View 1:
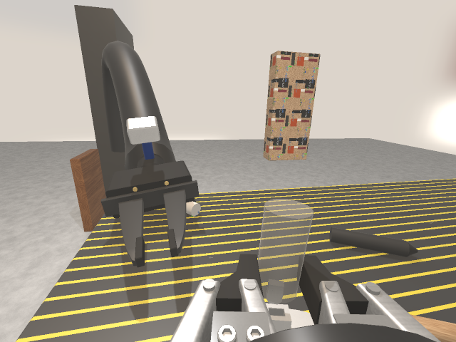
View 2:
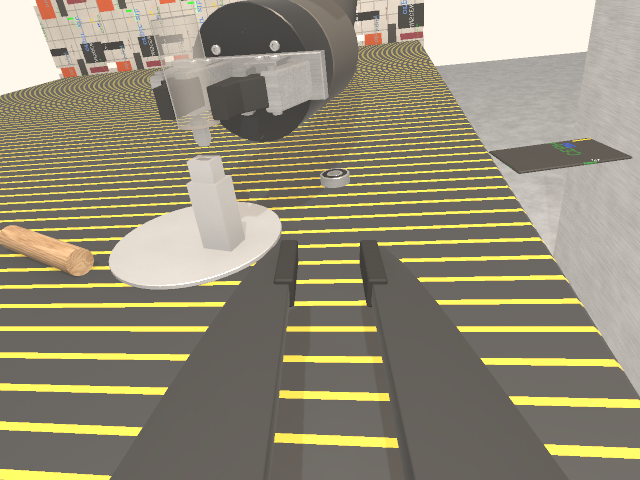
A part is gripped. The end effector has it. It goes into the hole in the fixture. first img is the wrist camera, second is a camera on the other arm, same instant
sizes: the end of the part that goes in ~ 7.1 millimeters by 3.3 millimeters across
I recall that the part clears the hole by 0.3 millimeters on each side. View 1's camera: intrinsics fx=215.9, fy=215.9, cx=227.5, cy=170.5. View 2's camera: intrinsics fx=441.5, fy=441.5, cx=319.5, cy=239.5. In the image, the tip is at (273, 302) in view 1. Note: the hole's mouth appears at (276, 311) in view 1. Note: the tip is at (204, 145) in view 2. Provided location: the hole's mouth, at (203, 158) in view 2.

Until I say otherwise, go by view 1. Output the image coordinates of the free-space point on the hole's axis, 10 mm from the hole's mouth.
(278, 296)
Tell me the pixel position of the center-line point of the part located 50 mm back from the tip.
(287, 212)
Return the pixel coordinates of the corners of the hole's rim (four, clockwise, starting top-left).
(268, 307), (283, 308), (285, 315), (269, 314)
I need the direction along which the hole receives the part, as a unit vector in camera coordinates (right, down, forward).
[-0.02, 0.95, 0.30]
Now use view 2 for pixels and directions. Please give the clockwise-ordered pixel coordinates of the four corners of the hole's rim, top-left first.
(194, 159), (199, 157), (212, 157), (208, 160)
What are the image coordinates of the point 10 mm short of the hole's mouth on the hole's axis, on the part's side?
(198, 137)
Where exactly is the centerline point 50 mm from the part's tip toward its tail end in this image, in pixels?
(174, 23)
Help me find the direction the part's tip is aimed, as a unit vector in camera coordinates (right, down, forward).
[0.13, 0.89, 0.44]
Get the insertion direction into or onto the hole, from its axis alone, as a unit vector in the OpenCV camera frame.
[0.11, 0.87, 0.48]
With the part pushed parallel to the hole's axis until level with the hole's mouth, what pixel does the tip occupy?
(207, 158)
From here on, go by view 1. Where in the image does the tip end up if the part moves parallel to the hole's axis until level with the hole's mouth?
(272, 311)
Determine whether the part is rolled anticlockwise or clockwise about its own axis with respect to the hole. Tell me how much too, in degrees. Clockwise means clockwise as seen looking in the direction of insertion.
clockwise, 4.3°
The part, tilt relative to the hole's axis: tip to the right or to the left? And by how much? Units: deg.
left, 2.1°
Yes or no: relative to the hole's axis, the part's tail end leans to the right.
yes
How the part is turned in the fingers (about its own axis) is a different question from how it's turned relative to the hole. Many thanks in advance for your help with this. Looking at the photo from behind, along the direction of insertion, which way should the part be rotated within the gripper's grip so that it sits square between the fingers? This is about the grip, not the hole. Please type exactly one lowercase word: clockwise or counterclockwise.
counterclockwise
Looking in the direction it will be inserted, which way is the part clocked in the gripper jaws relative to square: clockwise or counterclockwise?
Clockwise
